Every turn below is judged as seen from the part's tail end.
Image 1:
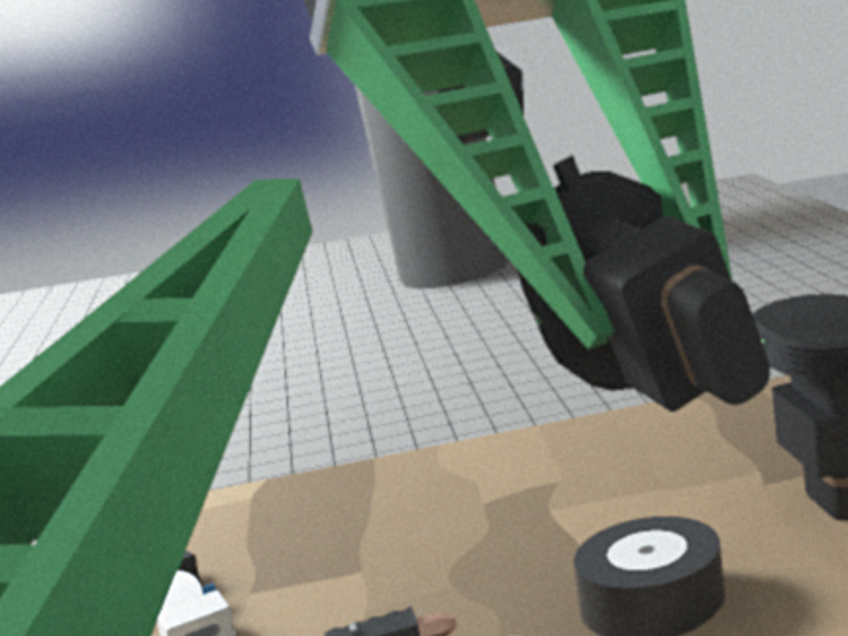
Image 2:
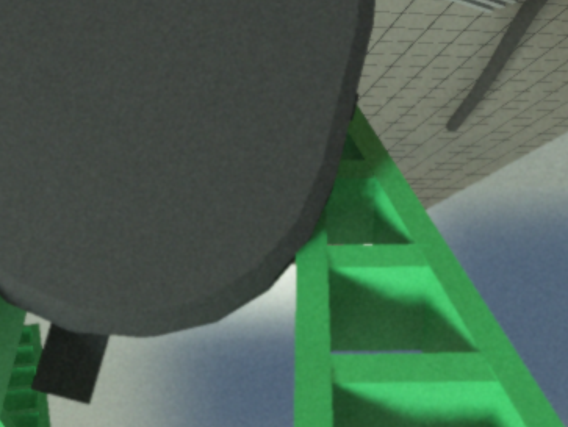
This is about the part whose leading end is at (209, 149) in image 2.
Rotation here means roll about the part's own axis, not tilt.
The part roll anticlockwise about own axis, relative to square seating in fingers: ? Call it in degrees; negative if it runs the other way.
-14.8
